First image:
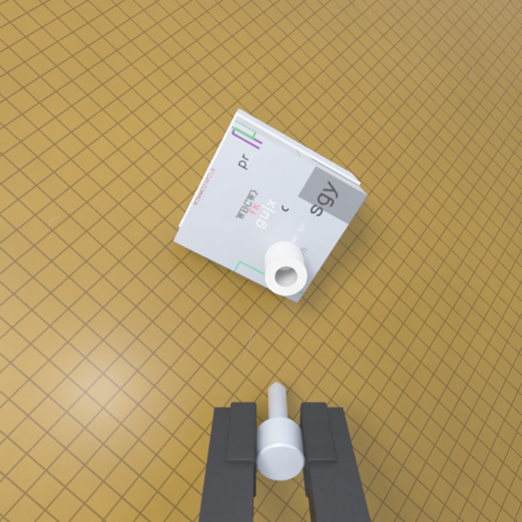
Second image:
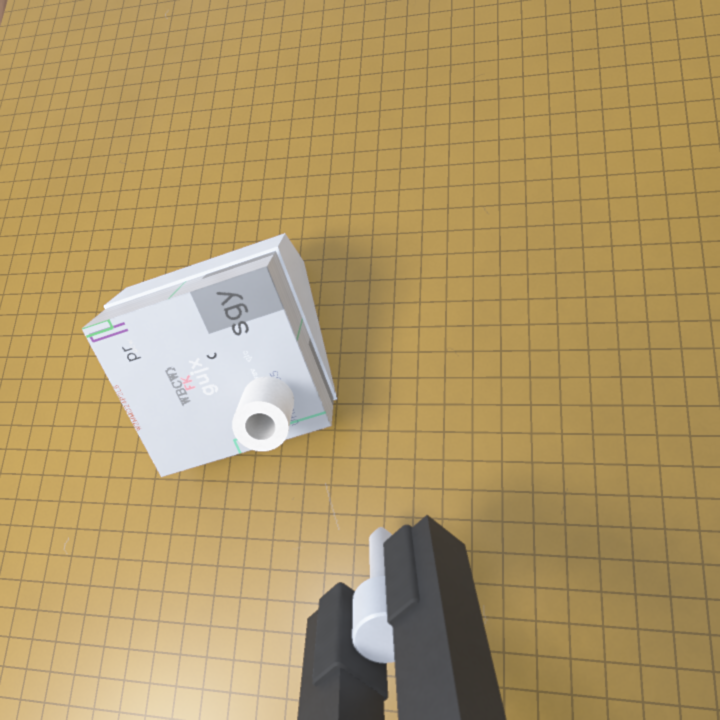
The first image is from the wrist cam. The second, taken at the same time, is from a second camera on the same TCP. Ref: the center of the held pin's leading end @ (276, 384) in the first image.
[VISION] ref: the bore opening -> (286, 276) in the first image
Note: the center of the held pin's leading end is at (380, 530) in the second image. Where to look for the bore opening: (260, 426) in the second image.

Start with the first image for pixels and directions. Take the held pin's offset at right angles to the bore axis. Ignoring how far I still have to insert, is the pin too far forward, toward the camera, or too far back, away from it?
It's too far back.
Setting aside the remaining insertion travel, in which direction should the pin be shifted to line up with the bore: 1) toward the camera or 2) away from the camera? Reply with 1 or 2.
1
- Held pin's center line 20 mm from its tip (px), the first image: (278, 422)
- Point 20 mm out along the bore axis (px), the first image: (289, 304)
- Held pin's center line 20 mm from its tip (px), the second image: (383, 582)
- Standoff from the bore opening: 0.1 mm
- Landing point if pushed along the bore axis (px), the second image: (380, 530)
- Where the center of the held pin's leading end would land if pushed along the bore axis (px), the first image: (276, 384)
